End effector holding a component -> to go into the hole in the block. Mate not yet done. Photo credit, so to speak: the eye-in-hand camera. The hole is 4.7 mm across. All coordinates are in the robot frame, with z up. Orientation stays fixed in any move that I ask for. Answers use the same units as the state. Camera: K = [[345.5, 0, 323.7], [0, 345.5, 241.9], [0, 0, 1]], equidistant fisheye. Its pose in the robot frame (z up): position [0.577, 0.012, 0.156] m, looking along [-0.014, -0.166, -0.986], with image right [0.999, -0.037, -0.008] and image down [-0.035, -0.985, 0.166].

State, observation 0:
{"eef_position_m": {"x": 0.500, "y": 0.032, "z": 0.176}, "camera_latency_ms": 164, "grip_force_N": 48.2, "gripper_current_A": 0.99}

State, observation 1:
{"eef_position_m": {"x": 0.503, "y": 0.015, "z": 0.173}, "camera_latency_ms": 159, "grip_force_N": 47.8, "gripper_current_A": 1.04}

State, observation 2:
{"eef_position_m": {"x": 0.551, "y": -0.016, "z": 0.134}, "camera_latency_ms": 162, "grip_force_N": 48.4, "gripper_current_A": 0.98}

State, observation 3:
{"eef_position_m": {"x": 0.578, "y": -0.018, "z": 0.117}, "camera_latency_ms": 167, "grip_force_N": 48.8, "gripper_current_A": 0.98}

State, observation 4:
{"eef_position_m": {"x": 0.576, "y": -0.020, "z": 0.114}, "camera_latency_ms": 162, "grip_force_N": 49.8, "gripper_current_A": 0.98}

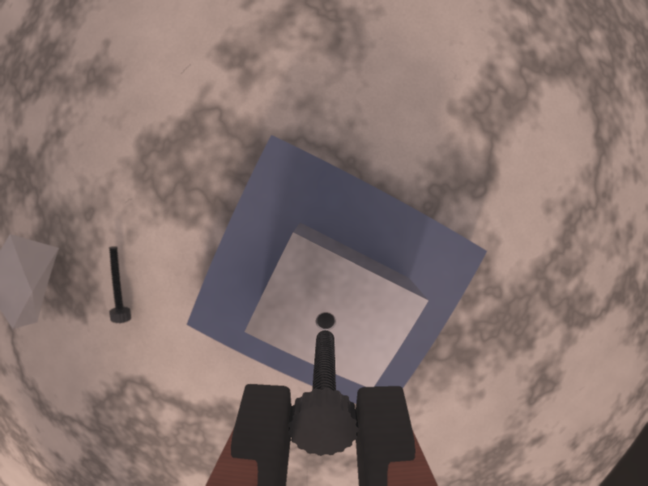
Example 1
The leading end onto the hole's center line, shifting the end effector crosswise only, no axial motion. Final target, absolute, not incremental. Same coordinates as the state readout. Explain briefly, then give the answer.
Now at {"x": 0.576, "y": -0.020, "z": 0.114}
Move by {"x": 0.000, "y": -0.003, "z": 0.000}
x: 0.576 + 0.000 = 0.576
y: -0.020 - 0.003 = -0.023
z: 0.114 + 0.000 = 0.114
Answer: {"x": 0.576, "y": -0.023, "z": 0.114}

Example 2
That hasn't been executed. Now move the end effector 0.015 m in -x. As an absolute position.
{"x": 0.561, "y": -0.020, "z": 0.114}
